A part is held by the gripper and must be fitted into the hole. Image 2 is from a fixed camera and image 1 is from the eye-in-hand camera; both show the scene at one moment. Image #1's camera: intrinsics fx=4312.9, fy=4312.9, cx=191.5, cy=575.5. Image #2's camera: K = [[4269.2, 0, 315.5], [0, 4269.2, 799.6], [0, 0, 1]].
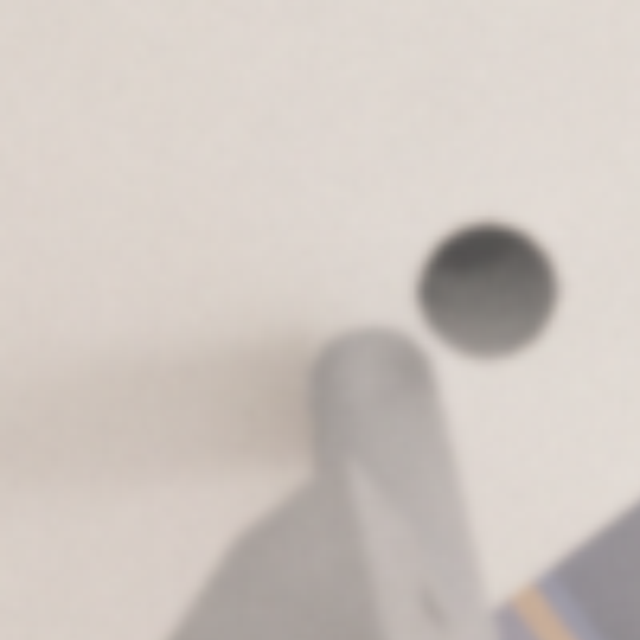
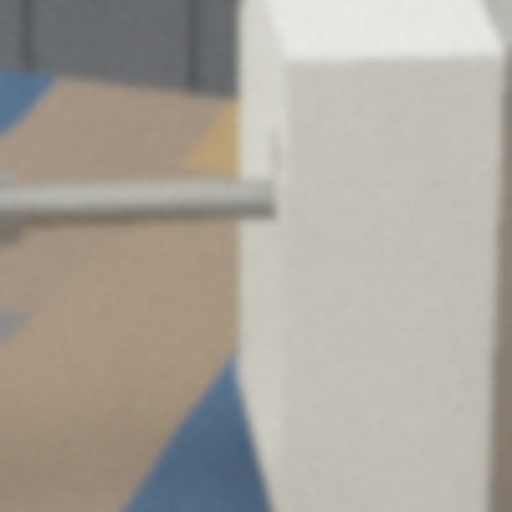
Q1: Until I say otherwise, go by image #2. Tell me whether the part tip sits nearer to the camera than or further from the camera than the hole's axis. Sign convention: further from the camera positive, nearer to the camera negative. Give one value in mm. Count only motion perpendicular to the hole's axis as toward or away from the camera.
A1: 2.2

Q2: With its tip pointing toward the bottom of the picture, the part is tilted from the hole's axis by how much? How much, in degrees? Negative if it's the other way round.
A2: 0
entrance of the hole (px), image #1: (488, 291)
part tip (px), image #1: (373, 389)
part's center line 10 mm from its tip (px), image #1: (382, 446)
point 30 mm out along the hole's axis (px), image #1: (539, 463)
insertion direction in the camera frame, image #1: [0.00, -0.28, 0.96]
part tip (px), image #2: (274, 198)
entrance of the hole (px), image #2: (275, 153)
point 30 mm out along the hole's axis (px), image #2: (68, 160)
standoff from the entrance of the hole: 0.1 mm
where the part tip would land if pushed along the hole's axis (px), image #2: (275, 198)
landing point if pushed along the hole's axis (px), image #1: (372, 389)
